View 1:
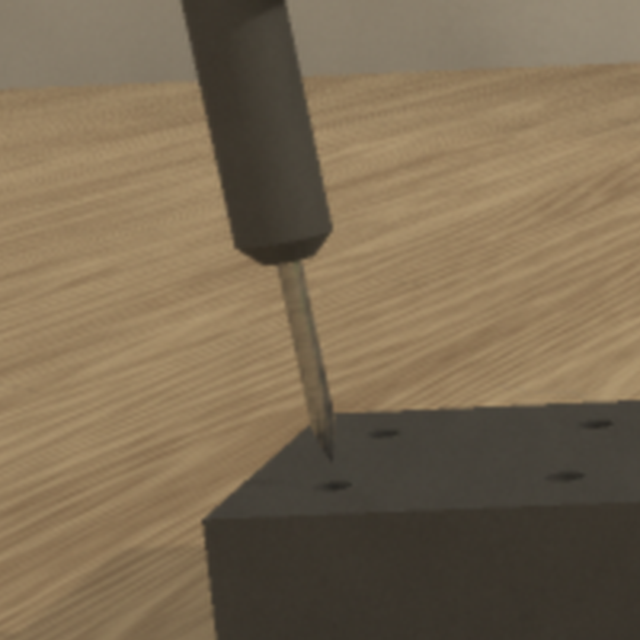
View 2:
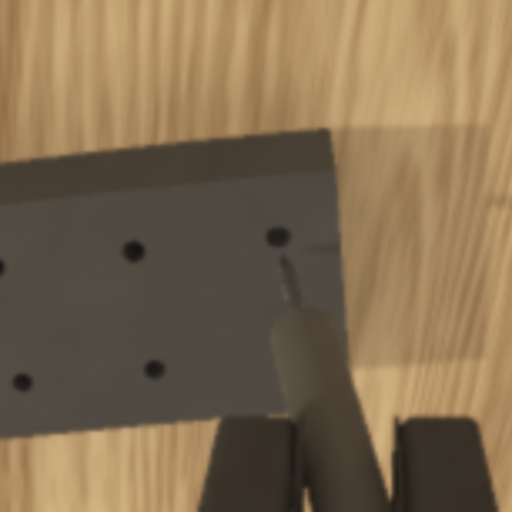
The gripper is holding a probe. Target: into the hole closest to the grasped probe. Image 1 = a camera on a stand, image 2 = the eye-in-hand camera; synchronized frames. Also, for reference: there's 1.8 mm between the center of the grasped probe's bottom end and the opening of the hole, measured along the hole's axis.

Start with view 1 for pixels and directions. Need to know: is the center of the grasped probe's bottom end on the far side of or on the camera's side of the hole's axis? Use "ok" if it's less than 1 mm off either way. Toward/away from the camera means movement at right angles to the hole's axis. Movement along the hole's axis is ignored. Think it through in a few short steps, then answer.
View 1: tip at (331, 462), hole at (332, 486)
View 2: tip at (282, 255), hole at (278, 237)
Let g be the gap along the axis, d the offset away from view 1's camera, and s the offset to the right in view 1
s ≈ 0.2 mm
In view 1 it looks 2.2 mm out along the axis: 0.97 g + 0.23 d = 2.2
In view 2 it looks 2.7 mm out along the axis: 0.5 g + 0.83 d + 0.26 s = 2.7
Solving: g = 1.8 mm, d = 2.1 mm
=> Far side
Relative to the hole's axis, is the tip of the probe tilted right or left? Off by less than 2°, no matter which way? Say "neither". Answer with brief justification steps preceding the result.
Tip at (331, 462)
30 mm back along its center line: (262, 136)
If it were straight, that would be at (297, 132)
The difference has a component of 35.1 px left
At about 11.51 px/mm, that's 35.1 / 11.51 = 3.0 mm
Its back end leans asin(3.0 / 30) = 6° that way, so its tip points right
=> Right
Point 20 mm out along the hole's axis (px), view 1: (309, 268)
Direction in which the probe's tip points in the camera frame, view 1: [0.16, 0.96, 0.22]
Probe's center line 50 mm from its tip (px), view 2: (343, 478)
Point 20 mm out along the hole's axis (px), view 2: (282, 312)
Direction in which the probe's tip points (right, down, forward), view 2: [-0.18, -0.62, 0.76]
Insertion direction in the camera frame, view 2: [-0.07, -0.63, 0.77]
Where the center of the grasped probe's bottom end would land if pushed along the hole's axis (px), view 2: (282, 249)
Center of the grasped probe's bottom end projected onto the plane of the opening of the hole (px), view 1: (333, 481)
